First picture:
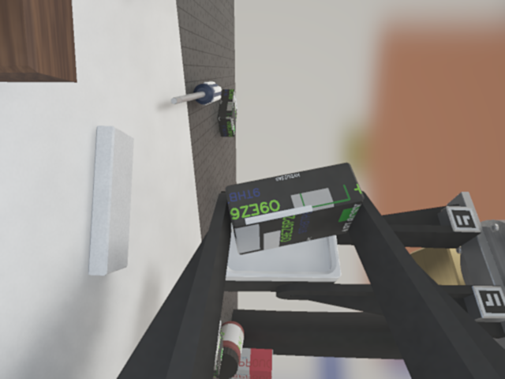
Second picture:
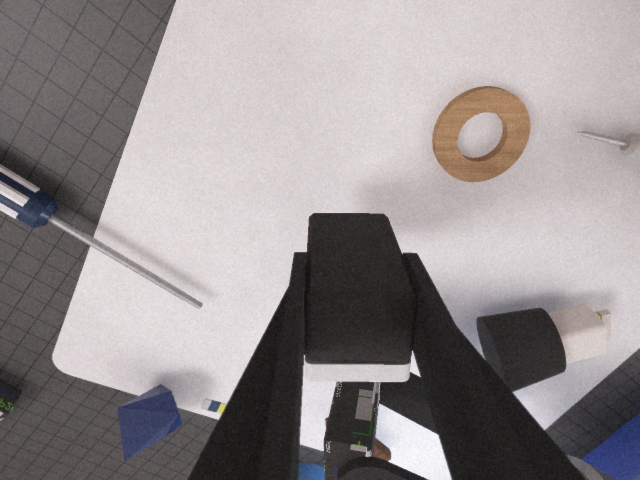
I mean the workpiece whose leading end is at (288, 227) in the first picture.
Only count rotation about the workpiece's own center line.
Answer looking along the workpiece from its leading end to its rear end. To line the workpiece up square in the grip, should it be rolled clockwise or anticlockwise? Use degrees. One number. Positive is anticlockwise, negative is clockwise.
11.6
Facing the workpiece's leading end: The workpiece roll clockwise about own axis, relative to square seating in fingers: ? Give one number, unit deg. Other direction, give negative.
11.6
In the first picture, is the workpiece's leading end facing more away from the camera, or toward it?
Away
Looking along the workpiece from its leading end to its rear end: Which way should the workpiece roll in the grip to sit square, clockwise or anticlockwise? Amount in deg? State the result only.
11.6° anticlockwise
